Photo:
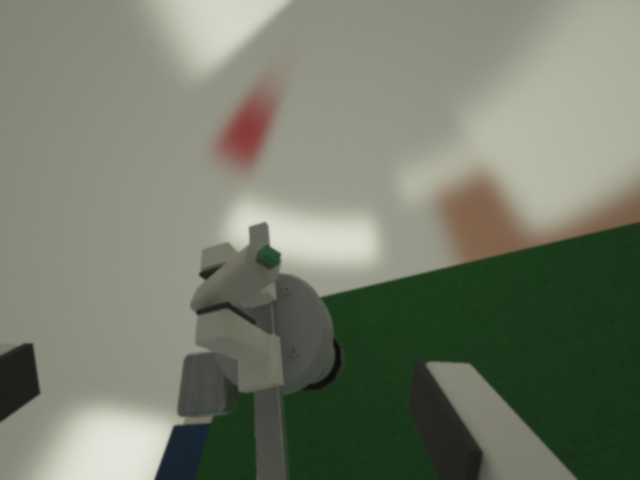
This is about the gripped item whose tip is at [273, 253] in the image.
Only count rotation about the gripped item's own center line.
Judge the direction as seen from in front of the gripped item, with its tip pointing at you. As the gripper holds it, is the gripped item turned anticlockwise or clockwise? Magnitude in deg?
17° clockwise
